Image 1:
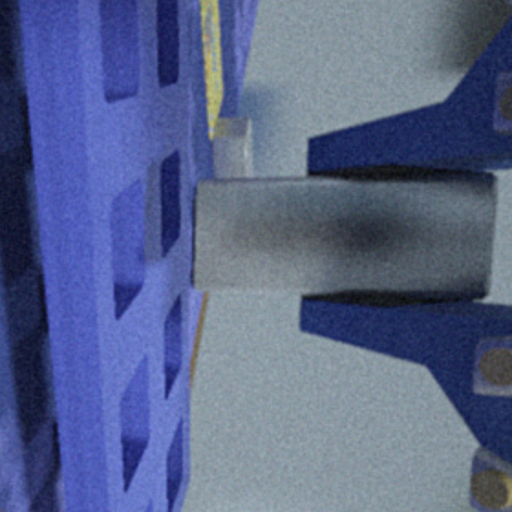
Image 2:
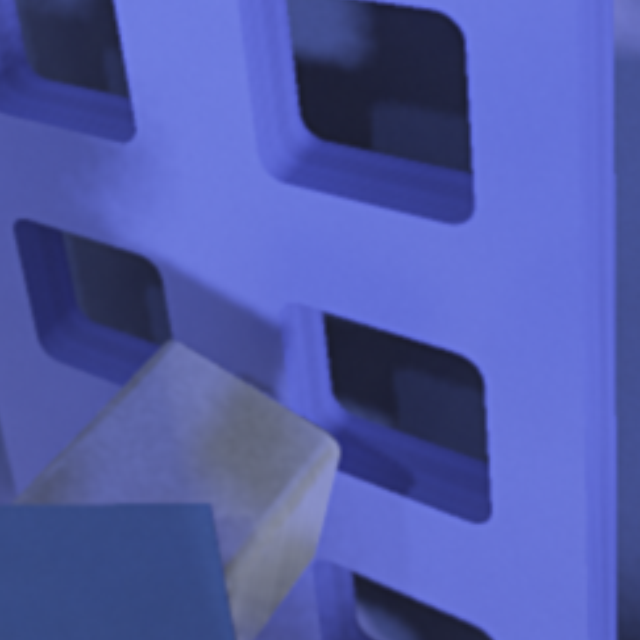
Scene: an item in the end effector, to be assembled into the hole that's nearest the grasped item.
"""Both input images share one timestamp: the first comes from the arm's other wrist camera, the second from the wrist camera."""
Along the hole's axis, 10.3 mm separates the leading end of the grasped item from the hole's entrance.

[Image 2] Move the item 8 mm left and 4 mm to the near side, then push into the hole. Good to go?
Not yet. That move goes the wrong way. Turn the item 16° counterclockwise, as seen from its back end. Shift the item 8 mm right and 4 mm to the near side. Then push it straight in.
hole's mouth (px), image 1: (129, 247)
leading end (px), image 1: (198, 235)
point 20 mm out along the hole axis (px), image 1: (249, 250)
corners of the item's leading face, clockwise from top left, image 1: (192, 183), (206, 190), (203, 280), (190, 286)
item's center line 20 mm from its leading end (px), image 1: (318, 236)
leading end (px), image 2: (244, 444)
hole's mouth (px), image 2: (382, 411)
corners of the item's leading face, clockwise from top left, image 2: (177, 339), (337, 437), (310, 549), (163, 451)
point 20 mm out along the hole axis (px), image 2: (280, 555)
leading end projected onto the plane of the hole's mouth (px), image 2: (296, 379)
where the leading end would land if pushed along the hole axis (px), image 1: (142, 234)

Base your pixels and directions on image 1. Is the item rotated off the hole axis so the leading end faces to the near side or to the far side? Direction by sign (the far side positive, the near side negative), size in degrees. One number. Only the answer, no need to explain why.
-1

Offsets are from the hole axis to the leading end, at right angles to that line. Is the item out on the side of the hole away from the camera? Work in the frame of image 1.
Yes

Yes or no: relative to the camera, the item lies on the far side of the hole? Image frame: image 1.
Yes
